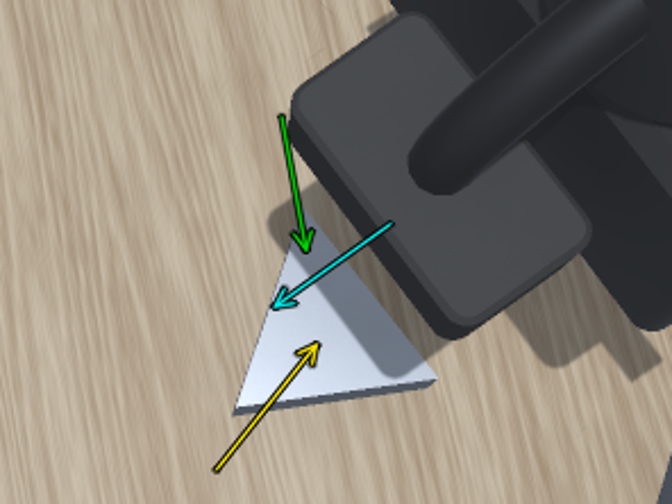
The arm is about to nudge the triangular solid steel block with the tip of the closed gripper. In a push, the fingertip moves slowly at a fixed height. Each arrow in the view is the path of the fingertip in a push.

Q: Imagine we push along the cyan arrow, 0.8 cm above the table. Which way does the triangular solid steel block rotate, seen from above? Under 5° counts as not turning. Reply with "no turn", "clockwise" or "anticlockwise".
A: anticlockwise
